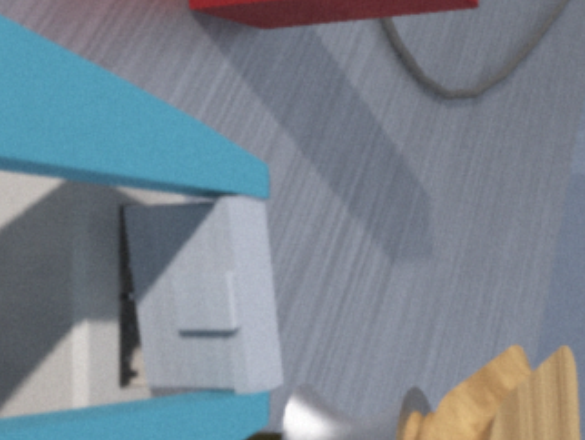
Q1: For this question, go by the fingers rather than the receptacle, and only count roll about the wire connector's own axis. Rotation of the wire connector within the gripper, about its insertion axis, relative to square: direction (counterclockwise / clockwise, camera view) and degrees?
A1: counterclockwise, 10°
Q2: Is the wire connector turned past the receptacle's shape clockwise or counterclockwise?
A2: counterclockwise
